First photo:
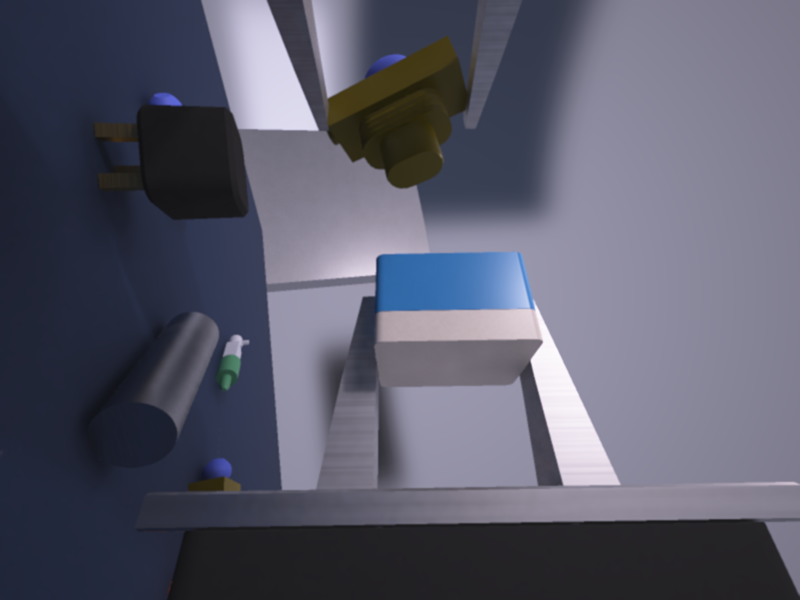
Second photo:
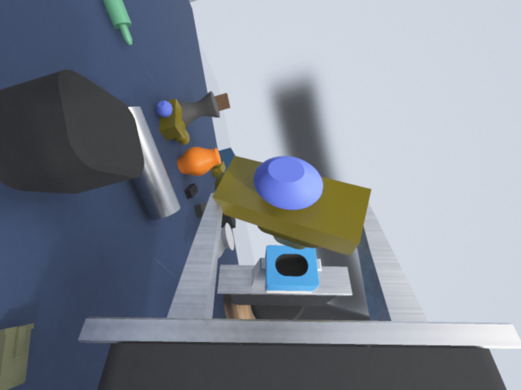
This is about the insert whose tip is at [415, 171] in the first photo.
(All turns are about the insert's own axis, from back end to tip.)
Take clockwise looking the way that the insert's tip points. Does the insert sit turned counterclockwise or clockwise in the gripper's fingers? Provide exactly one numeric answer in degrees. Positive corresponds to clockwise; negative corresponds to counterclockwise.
21
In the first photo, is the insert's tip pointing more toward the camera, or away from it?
Toward
